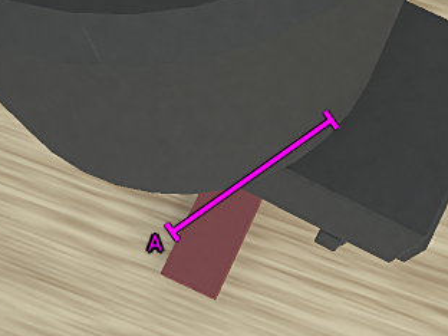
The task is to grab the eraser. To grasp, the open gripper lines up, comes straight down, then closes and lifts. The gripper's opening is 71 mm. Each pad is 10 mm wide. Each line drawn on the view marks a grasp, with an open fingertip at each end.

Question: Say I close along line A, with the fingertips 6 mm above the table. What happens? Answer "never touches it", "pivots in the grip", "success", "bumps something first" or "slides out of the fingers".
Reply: bumps something first
